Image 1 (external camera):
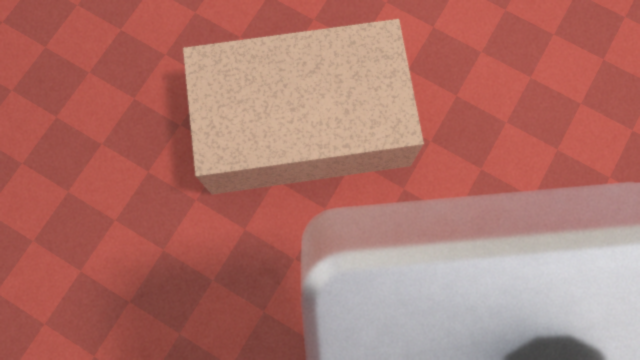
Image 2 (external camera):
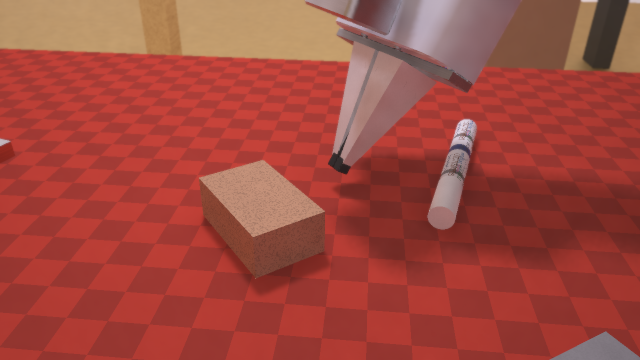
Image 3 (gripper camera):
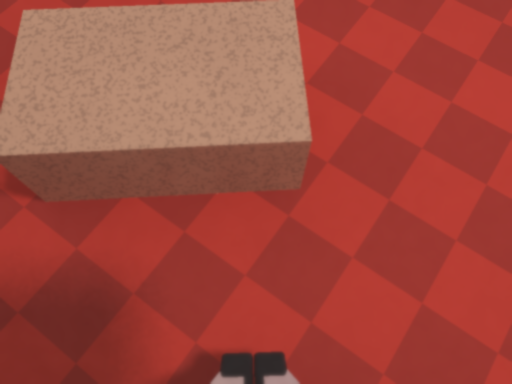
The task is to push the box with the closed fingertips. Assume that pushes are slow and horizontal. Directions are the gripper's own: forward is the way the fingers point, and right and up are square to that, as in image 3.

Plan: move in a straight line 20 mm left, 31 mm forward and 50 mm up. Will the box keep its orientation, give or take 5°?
Yes.
